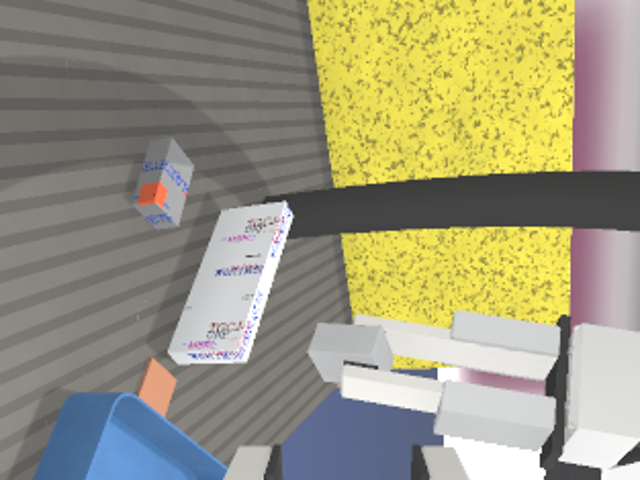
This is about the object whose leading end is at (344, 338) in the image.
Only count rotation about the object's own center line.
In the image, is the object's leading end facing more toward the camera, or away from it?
Toward
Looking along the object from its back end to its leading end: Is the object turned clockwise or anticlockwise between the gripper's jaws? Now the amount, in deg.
5° anticlockwise
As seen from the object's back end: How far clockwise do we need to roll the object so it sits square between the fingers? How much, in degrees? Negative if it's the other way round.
5
